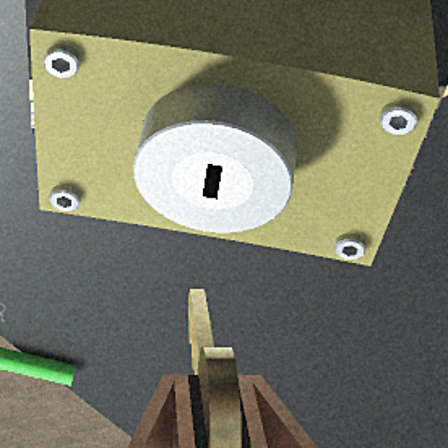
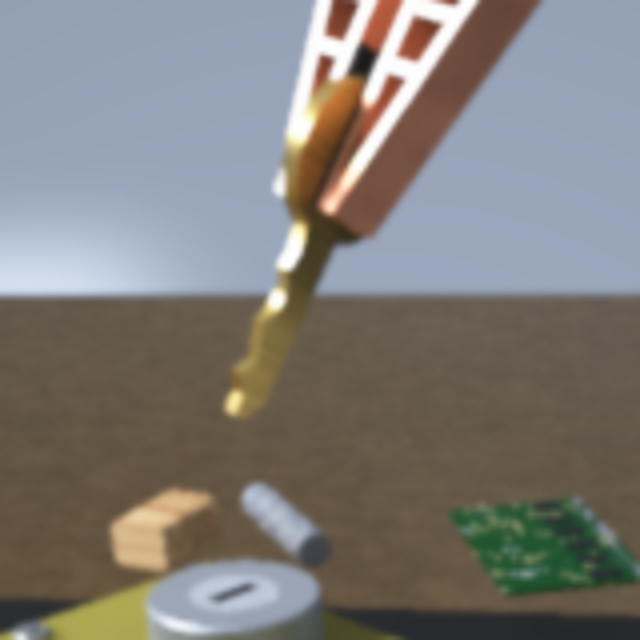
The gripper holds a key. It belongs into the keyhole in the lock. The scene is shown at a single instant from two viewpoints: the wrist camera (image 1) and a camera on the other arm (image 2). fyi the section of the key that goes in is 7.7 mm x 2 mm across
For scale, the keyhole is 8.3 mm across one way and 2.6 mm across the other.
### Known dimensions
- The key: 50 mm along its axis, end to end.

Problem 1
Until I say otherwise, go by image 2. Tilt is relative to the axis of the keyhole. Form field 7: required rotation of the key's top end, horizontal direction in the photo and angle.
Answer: Left, 29°

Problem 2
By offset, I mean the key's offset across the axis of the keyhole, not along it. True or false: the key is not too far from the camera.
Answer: False

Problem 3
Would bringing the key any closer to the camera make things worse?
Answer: No

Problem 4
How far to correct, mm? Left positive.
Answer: 2.3 mm

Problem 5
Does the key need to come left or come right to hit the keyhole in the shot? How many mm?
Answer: Left, 2.3 mm

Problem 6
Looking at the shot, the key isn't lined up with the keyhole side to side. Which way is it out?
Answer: Right

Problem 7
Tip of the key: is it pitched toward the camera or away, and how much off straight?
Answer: Toward, 14°

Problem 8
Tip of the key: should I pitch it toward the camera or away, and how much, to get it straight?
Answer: Away, 14°
